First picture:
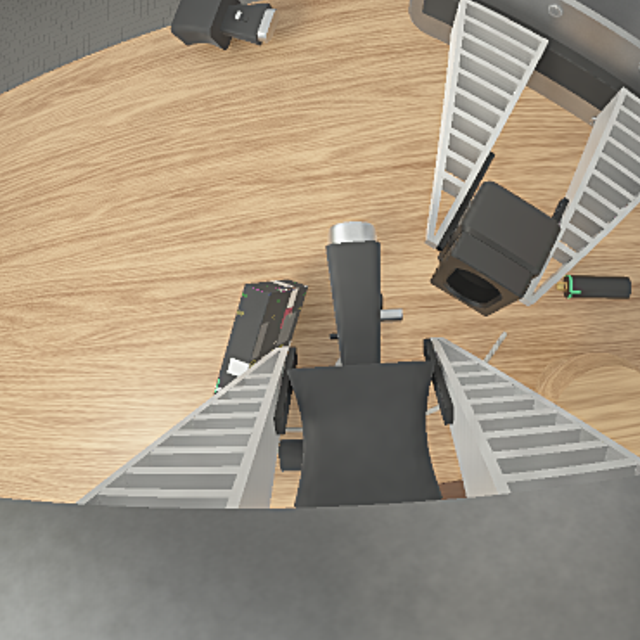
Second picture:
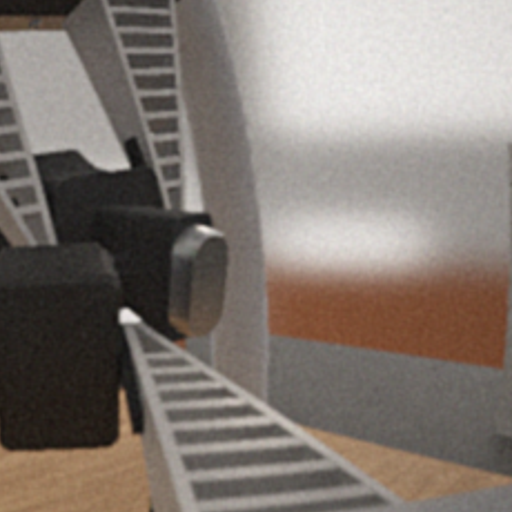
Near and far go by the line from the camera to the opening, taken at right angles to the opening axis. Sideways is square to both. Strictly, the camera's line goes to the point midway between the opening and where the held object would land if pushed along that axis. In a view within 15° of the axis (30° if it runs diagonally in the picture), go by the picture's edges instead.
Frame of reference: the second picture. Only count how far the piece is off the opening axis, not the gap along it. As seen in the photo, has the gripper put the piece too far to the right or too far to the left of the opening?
It has put it too far to the right.
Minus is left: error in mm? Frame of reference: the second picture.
35.5 mm
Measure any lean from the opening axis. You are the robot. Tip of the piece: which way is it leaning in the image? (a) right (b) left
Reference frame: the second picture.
a
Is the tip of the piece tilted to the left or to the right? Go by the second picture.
The tip is tilted to the right.
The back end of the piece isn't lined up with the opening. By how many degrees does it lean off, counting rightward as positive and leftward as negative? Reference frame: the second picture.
-32°
